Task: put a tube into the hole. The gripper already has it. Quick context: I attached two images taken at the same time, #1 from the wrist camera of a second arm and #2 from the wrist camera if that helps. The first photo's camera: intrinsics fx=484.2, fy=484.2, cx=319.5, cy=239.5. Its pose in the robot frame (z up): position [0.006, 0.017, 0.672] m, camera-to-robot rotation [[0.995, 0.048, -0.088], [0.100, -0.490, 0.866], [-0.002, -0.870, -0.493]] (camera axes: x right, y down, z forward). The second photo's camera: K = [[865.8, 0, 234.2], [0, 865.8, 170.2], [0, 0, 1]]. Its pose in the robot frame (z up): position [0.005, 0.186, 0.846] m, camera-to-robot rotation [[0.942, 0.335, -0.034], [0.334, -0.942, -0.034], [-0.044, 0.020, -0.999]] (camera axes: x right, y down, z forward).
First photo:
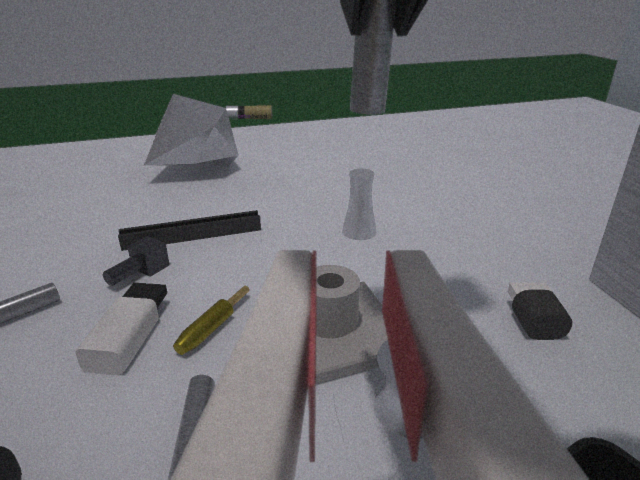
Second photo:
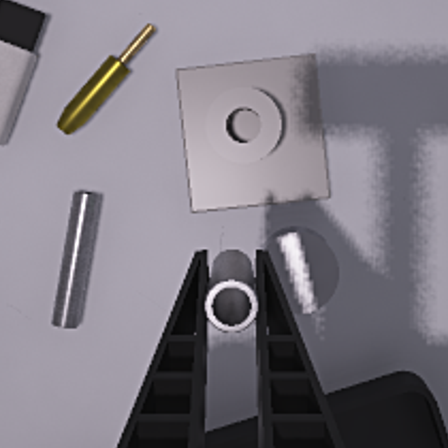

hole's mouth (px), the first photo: [330, 280]
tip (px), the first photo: [367, 109]
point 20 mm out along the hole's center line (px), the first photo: [330, 240]
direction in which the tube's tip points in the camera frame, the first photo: [-0.04, 0.87, 0.48]
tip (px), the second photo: [232, 269]
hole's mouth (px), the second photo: [243, 125]
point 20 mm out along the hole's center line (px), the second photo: [241, 123]
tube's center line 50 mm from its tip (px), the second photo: [231, 306]
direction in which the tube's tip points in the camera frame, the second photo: [0.00, -0.02, 1.00]
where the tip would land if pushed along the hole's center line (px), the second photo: [243, 236]
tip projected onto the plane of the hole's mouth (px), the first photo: [356, 336]

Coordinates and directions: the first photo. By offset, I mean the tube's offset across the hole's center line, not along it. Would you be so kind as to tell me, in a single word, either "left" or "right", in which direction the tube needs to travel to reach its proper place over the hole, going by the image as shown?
left

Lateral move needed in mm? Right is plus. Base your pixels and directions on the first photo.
-11.2 mm

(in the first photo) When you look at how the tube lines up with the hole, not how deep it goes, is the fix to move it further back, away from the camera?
Yes

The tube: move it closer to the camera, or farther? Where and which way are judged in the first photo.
Farther

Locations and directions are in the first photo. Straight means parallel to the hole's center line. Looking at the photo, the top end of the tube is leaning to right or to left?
right

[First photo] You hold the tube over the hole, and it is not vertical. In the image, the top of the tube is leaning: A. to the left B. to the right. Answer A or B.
B

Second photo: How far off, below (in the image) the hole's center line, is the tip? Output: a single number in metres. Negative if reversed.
0.0378

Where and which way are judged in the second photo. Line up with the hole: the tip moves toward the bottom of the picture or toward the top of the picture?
up
